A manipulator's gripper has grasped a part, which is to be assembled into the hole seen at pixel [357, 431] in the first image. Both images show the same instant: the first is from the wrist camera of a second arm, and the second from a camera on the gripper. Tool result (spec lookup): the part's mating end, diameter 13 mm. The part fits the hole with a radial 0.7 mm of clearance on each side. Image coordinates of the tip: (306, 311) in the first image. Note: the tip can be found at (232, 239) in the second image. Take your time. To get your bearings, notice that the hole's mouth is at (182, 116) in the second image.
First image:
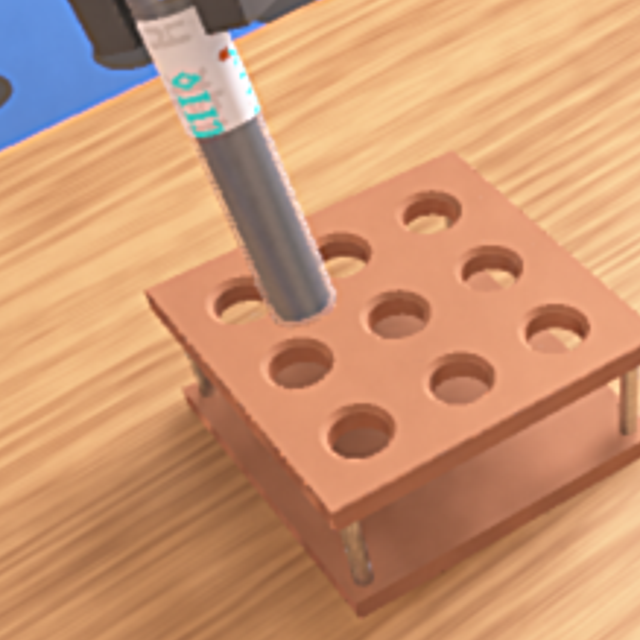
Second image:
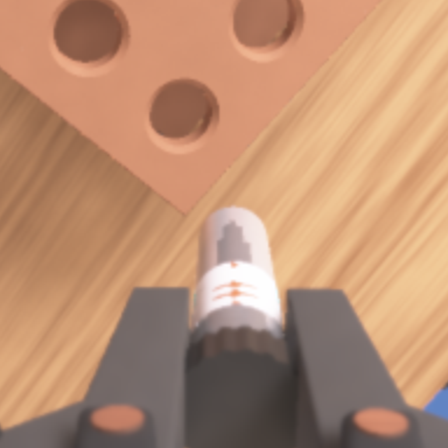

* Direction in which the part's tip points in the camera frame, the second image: [0.02, -0.35, 0.94]
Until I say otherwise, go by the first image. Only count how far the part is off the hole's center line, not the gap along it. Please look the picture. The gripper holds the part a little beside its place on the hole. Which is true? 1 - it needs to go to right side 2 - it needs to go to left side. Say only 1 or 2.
1
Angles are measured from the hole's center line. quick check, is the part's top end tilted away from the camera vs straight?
yes
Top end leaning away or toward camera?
away
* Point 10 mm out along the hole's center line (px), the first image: (350, 398)
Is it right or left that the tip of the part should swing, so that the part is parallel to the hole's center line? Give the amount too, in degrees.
9 deg left
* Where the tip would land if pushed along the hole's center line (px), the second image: (182, 161)
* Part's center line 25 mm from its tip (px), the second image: (234, 279)
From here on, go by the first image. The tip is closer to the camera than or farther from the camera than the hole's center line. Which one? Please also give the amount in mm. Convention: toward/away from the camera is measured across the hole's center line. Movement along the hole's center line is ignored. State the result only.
9 mm closer
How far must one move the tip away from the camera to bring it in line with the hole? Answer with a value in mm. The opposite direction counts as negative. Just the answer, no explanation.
9
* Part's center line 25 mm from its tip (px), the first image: (251, 185)
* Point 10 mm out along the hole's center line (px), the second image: (192, 130)
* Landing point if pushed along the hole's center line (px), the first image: (345, 465)
